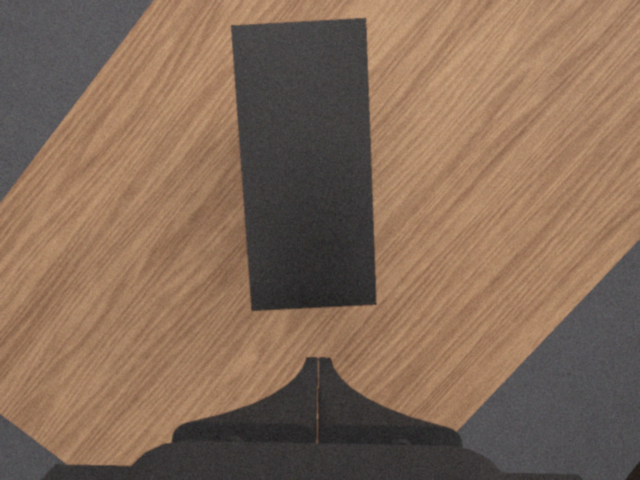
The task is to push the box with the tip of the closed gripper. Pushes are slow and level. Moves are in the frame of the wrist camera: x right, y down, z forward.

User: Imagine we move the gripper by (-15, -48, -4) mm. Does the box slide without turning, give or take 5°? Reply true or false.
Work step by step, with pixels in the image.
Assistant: The push goes from (318, 361) to (282, 248).
In the image, it goes mostly up.
The center of mass is at (310, 180). Projected to the push's height, it's at (307, 174).
The push's line passes left of the center of mass.
Pushing up, left of the center of mass, turns it clockwise.
Answer: false

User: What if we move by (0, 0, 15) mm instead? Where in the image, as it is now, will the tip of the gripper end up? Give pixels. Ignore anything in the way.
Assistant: (318, 349)

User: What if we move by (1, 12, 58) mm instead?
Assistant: (320, 345)

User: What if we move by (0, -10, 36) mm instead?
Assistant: (318, 316)

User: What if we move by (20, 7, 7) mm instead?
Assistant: (363, 372)
